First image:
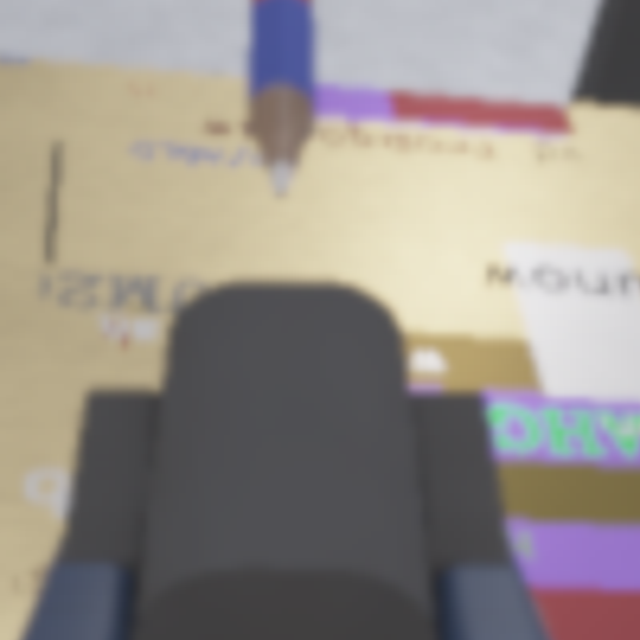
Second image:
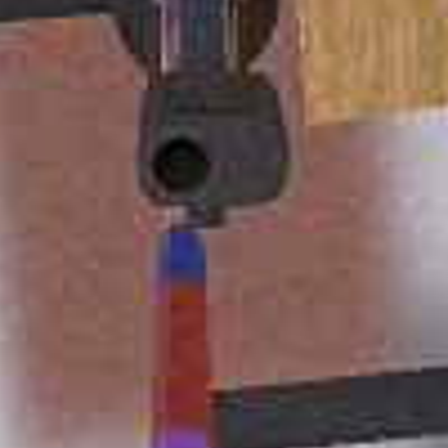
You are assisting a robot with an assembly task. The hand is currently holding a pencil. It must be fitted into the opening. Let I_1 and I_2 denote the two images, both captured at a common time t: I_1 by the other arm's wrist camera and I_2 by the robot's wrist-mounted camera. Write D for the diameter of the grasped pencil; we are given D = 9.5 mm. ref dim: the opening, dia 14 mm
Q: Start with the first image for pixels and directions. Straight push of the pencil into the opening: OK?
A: Yes. It's lined up and straight, so slide it straight in.
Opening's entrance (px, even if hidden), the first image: [288, 362]
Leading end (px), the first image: [280, 195]
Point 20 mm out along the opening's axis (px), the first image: [289, 240]
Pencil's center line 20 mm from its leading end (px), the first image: [281, 102]
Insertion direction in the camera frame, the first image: [-0.01, 0.61, -0.79]
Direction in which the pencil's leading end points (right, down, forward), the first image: [-0.01, 0.61, -0.79]
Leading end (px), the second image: [181, 210]
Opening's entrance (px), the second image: [180, 165]
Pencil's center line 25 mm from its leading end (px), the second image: [181, 261]
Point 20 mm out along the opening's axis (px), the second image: [181, 198]
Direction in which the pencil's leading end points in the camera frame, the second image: [0.03, -0.58, 0.82]
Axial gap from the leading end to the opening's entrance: 28 mm
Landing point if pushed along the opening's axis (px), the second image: [181, 161]
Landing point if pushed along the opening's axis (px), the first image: [279, 363]
